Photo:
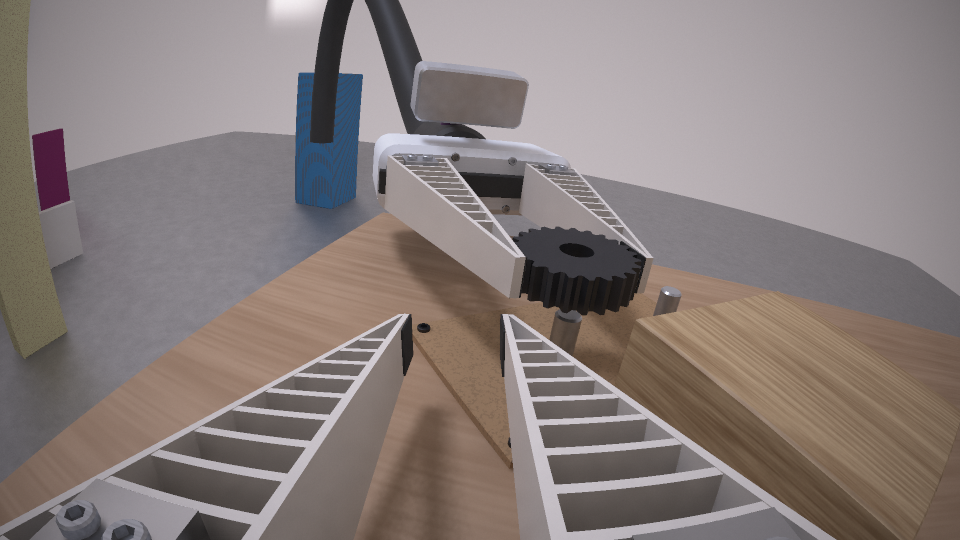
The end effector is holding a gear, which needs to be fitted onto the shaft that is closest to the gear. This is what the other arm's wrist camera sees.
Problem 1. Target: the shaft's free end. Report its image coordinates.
x=569, y=313
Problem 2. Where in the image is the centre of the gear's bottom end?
x=571, y=281
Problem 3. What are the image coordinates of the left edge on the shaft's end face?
x=557, y=311
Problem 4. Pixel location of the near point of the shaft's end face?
x=568, y=319
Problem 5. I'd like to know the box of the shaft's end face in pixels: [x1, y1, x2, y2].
[557, 308, 580, 319]
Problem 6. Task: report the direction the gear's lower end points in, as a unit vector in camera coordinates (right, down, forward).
[-0.08, 0.90, 0.43]
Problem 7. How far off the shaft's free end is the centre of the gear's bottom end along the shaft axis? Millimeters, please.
12.8 mm
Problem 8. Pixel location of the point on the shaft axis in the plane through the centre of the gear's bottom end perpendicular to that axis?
x=576, y=282
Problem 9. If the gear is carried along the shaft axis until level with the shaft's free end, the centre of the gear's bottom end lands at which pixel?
x=564, y=313
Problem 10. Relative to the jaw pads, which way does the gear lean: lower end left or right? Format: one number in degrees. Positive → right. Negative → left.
3
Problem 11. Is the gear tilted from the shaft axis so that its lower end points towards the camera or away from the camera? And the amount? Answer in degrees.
Away, 3 degrees
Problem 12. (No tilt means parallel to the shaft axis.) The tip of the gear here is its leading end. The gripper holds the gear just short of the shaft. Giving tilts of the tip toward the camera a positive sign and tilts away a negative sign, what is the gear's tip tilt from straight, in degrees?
-3°
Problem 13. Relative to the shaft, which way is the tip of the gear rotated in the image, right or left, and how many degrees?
Right, 2 degrees
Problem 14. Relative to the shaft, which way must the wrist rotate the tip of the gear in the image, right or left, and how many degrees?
Left, 2 degrees
